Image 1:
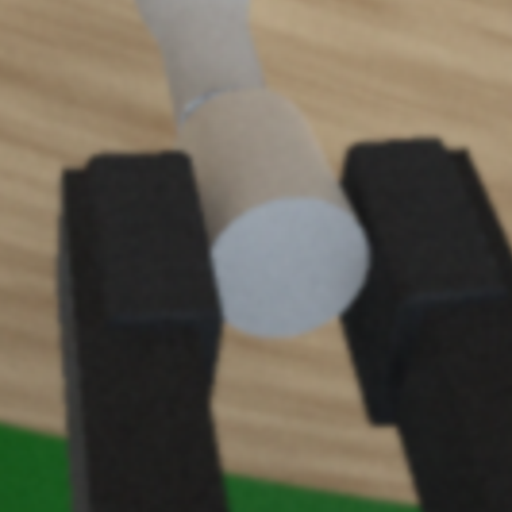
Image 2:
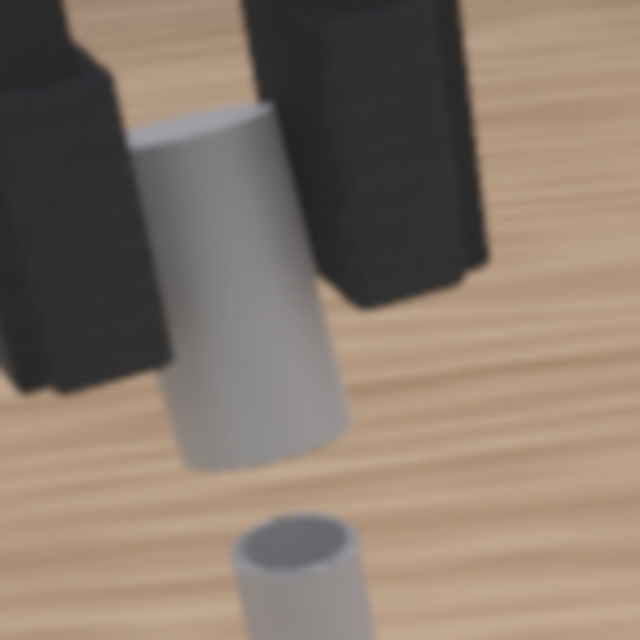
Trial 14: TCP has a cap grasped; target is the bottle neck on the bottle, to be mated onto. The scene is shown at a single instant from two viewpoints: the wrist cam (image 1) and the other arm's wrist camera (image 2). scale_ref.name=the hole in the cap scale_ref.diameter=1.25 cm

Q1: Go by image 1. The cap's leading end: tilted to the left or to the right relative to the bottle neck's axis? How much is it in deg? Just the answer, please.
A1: left, 3 deg

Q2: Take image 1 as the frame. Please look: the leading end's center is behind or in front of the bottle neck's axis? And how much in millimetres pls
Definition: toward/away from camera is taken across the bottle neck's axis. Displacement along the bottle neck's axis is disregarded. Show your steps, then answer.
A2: Image 1: leading end at (242, 151), bottle neck at (226, 126)
Image 2: leading end at (268, 443), bottle neck at (294, 542)
Let g be the gap along the axis, d the offset away from image 1's camera, and s the offset to the right in image 1
s ≈ 1.0 mm
In image 1 it looks 3.0 mm out along the axis: 0.64 g + 0.77 d = 3.0
In image 2 it looks 8.5 mm out along the axis: 0.88 g - 0.4 d + 0.26 s = 8.5
Solving: g = 8.1 mm, d = -2.8 mm
Answer: in front, 2.8 mm

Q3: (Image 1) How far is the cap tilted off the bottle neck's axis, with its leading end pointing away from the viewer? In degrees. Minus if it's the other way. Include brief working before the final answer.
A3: If it were straight, the cap would be seen about 41° from end-on
It's seen about 28° from end-on
Its back end leans 41 - 28 = 13° toward the viewer, so its leading end points away from the viewer
Answer: 13
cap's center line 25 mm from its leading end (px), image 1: (285, 264)
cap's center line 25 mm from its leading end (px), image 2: (183, 139)
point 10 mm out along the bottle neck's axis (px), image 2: (274, 436)
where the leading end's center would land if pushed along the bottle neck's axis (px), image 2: (284, 528)
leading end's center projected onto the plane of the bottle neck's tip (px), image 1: (230, 106)

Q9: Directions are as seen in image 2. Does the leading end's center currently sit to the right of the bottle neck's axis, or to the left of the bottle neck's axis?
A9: left
